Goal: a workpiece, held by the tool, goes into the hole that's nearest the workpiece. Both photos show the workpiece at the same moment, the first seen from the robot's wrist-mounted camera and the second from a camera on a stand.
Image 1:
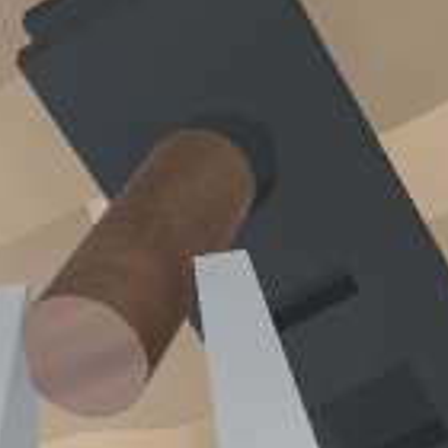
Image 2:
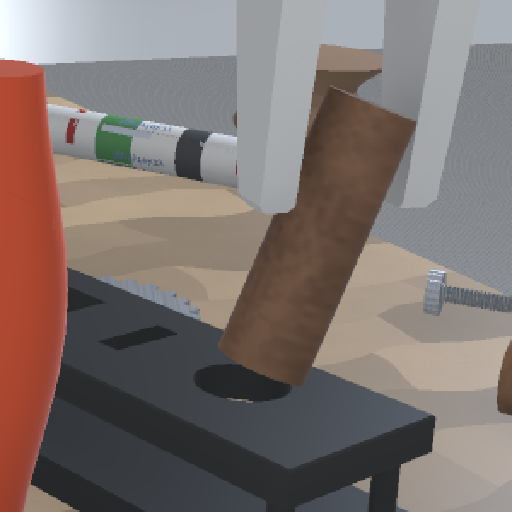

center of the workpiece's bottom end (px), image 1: (199, 181)
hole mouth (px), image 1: (222, 167)
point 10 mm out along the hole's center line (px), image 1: (227, 193)
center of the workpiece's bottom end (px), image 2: (261, 364)
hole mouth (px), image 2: (242, 382)
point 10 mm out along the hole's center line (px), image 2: (246, 331)
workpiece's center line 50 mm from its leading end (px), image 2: (367, 116)
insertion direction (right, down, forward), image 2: [-0.06, 0.97, 0.22]
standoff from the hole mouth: 3.1 mm
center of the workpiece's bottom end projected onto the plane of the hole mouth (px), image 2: (259, 379)
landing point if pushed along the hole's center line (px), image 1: (198, 173)
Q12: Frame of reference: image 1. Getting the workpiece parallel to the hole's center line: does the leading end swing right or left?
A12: left
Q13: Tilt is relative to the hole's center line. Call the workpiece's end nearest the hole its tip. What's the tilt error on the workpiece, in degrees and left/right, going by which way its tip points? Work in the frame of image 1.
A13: 19.8° right
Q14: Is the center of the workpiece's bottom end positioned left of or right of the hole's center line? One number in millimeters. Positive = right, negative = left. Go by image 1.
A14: -3.8
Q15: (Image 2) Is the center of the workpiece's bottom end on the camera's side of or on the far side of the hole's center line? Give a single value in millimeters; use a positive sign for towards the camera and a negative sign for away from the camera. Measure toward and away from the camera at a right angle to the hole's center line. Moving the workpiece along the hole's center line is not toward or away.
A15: -2.2
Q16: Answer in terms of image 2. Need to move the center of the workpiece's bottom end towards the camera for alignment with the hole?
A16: yes
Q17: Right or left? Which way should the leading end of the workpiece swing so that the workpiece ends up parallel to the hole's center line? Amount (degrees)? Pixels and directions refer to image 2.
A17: right, 17.8°
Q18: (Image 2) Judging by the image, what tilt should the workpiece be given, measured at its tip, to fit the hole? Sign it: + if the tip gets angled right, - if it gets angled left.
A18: 17.8°
